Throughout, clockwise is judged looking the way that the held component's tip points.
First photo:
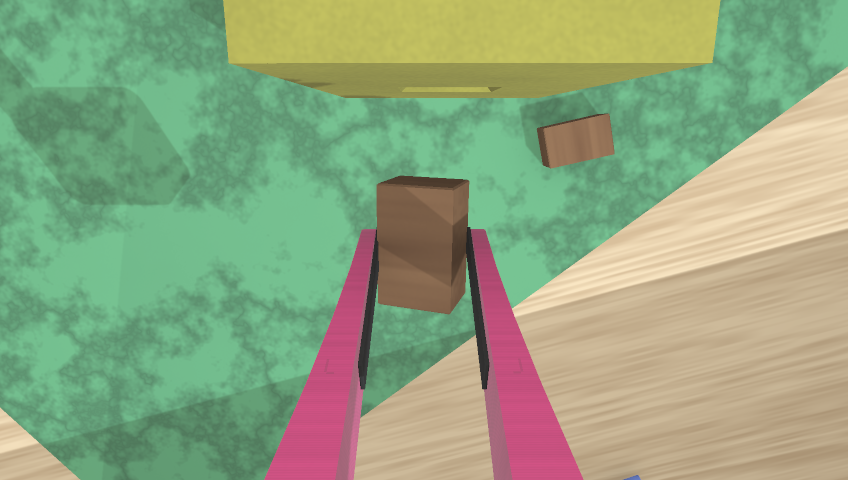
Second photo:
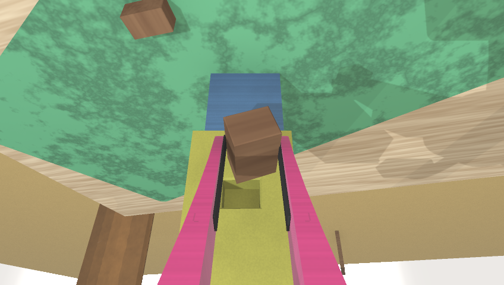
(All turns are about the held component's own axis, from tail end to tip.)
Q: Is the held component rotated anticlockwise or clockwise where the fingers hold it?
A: Anticlockwise
